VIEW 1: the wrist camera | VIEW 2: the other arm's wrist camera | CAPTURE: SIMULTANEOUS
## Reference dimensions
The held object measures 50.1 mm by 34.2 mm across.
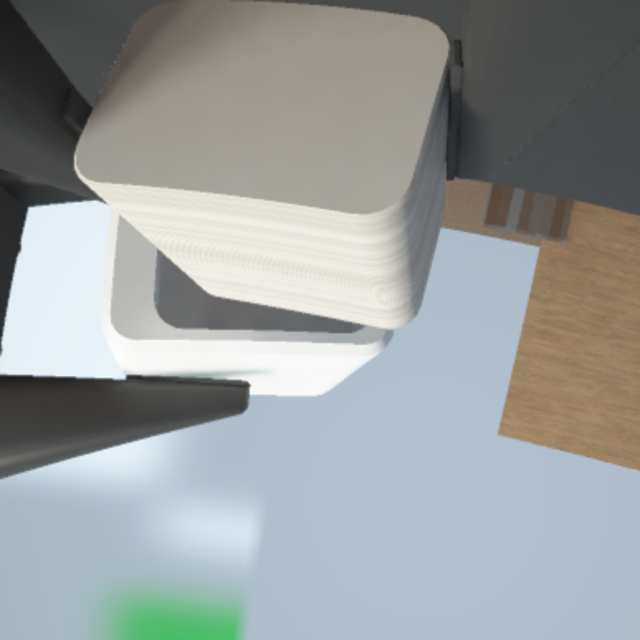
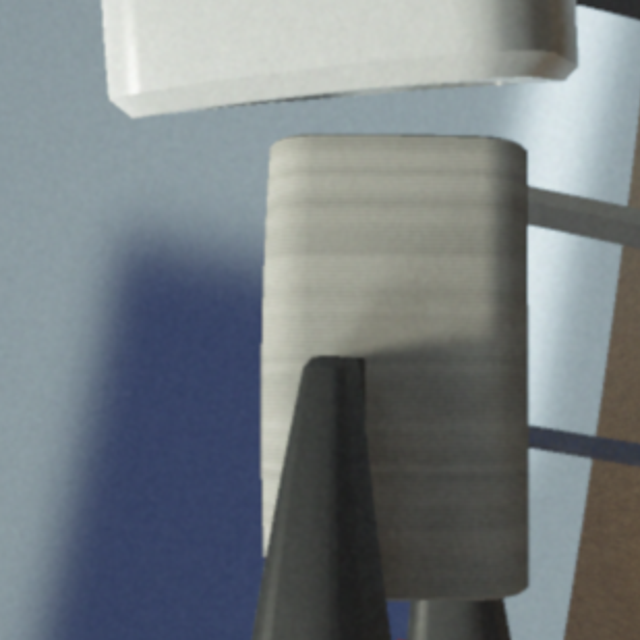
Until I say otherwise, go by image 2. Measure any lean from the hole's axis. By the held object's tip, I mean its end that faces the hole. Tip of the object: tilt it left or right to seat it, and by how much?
Left by 6°
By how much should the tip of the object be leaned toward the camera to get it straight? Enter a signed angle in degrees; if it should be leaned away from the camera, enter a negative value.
20°
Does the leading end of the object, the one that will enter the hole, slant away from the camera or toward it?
away
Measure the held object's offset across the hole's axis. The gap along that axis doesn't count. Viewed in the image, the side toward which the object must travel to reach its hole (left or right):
Left
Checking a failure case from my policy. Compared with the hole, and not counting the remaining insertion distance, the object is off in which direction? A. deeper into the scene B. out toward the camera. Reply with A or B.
A
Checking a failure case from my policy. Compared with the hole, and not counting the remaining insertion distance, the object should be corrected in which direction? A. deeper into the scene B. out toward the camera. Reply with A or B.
B
